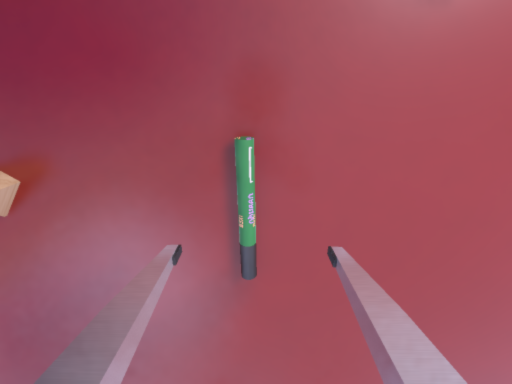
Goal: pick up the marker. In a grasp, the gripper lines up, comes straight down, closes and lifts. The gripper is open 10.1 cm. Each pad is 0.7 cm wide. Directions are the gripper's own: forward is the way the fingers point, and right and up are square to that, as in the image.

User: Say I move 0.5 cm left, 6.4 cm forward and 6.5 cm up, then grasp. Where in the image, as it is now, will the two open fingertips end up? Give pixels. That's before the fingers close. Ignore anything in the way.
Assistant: (190, 137) and (310, 138)

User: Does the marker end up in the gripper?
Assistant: Yes.
